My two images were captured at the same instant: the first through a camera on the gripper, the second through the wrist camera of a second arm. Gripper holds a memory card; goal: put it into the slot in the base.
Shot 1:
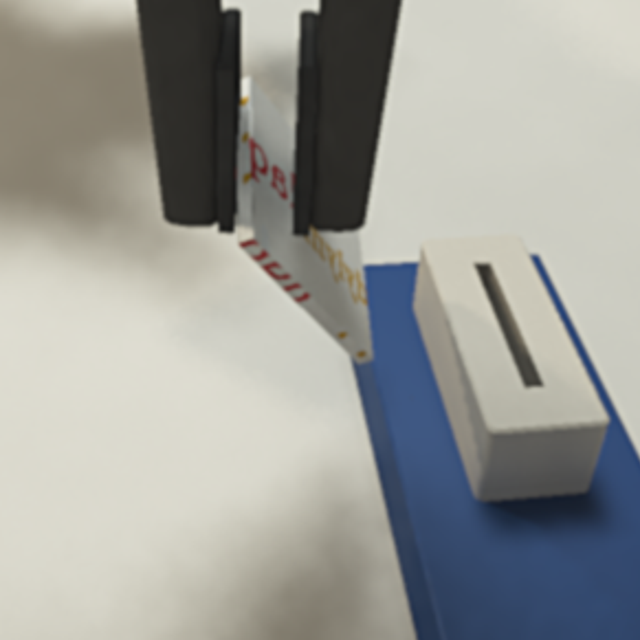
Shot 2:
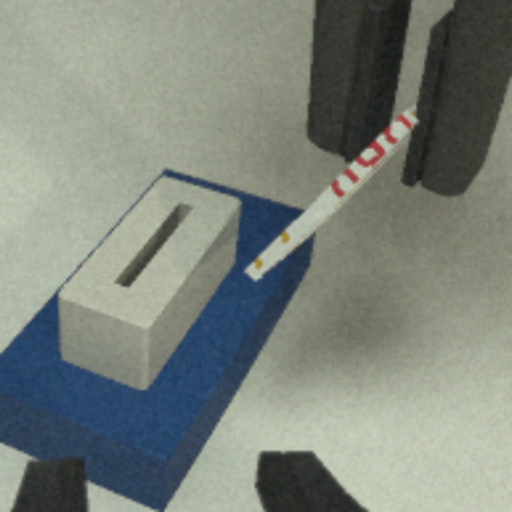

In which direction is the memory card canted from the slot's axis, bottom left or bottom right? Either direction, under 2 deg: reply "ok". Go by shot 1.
right
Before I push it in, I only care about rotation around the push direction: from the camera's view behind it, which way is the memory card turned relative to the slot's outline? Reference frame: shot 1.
Clockwise
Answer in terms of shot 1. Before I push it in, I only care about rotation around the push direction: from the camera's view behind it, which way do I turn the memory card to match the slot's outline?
Counterclockwise
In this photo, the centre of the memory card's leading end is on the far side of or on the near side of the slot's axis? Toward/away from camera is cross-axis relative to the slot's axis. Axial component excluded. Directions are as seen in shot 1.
near side
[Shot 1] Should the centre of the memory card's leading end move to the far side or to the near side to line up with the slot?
far side
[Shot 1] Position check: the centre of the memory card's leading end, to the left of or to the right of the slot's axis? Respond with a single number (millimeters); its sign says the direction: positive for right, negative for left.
-20.7
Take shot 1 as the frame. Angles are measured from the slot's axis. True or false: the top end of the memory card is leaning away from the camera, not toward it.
False
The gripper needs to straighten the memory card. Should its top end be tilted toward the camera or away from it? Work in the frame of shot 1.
away
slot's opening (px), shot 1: (506, 320)
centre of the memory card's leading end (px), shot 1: (358, 282)
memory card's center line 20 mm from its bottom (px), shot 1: (291, 207)
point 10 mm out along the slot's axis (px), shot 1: (517, 266)
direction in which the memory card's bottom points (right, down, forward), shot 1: [0.47, 0.56, 0.68]
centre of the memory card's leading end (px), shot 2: (279, 252)
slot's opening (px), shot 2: (155, 242)
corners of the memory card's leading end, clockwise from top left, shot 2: (244, 271), (301, 226), (310, 235), (254, 282)
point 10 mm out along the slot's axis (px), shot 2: (157, 192)
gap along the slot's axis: 7.3 mm
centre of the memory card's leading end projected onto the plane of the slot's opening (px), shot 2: (274, 289)
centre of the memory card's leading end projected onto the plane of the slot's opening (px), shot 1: (354, 321)
